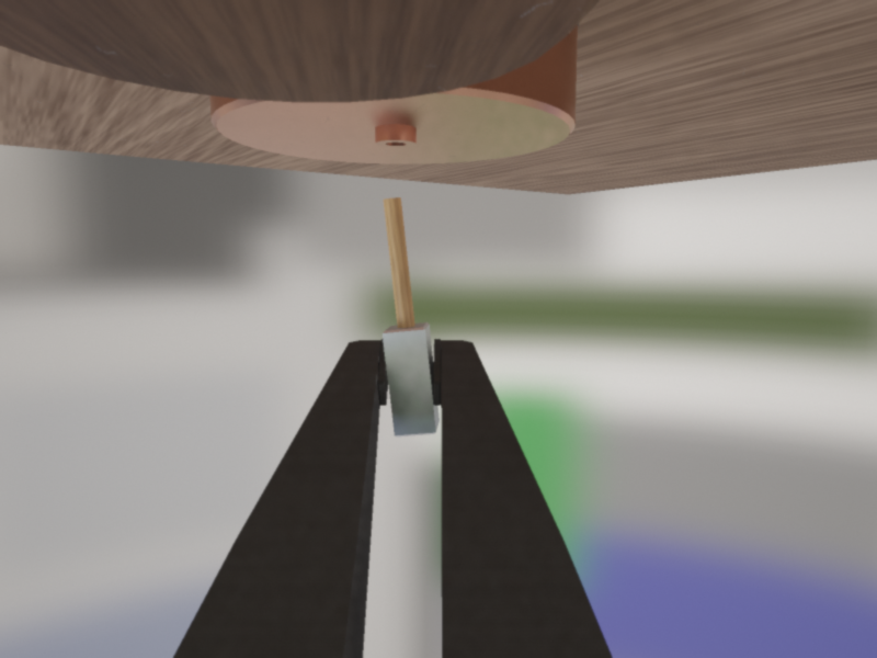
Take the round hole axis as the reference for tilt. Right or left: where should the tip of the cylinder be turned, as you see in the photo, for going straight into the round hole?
right
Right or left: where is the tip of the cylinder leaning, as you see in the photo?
left
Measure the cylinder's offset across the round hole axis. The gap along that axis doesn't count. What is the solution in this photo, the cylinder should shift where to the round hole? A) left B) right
B
